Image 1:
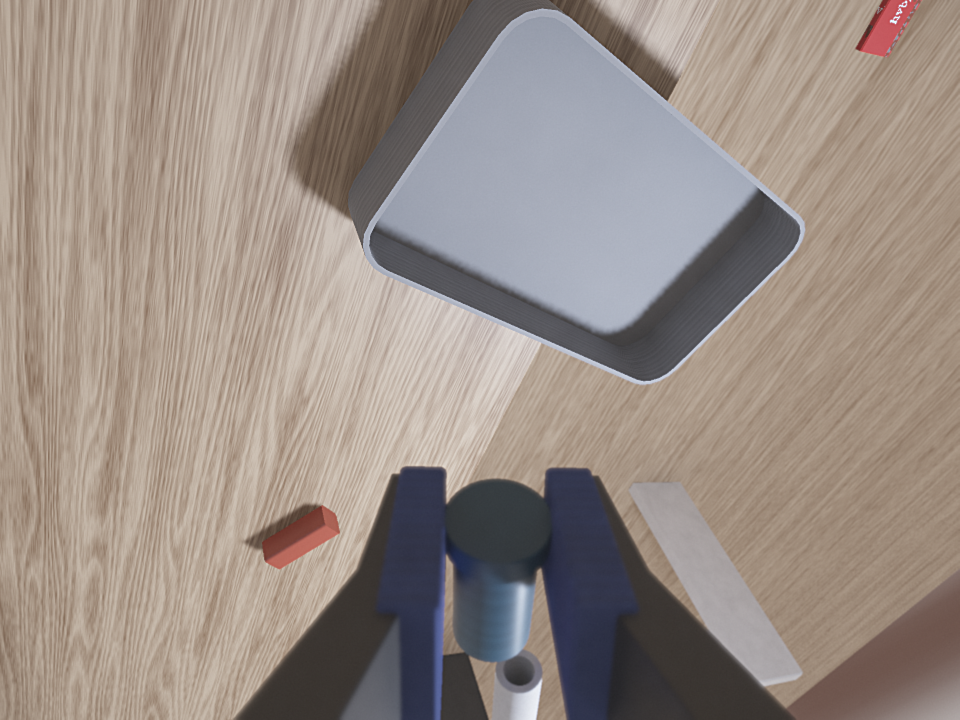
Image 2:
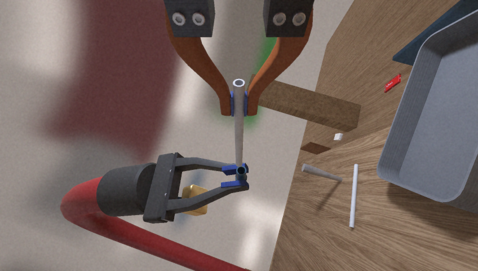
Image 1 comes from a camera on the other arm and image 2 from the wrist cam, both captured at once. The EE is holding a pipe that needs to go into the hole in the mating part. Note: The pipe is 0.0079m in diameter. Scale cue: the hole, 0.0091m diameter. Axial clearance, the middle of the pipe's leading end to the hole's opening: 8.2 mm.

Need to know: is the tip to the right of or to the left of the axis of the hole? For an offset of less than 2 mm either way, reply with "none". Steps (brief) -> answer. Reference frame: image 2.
Tip at (238, 163), hole at (241, 170)
Gap along the axis ≈ 8.2 mm
Pushed straight in, it lands at (238, 166)
Its miss has a component of 2.4 px to the left
Scale that way ≈ 0.82 px/mm
Offset = 2.4 / 0.82 = 2.9 mm
Answer: left
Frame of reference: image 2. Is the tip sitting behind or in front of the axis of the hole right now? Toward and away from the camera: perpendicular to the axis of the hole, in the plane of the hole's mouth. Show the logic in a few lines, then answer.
Image 2: tip at (238, 163), hole at (241, 170)
Image 1: tip at (518, 670), hole at (491, 627)
Let g be the gap along the axis, d the offset away from image 2's camera, and s the offset to the right in image 2
s ≈ -2.9 mm
In image 2 it looks 7.6 mm out along the axis: 0.39 g + 0.92 d + 0.01 s = 7.6
In image 1 it looks 6.4 mm out along the axis: 0.53 g - 0.09 d - 0.84 s = 6.4
Solving: g = 8.3 mm, d = 4.8 mm
Answer: behind
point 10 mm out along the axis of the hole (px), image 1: (488, 660)
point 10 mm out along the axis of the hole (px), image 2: (241, 166)
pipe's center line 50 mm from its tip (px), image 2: (238, 141)
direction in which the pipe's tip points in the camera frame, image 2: [0.00, 0.55, 0.84]
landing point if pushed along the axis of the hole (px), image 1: (522, 643)
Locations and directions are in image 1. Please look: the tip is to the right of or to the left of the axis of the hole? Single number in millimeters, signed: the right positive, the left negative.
5.2
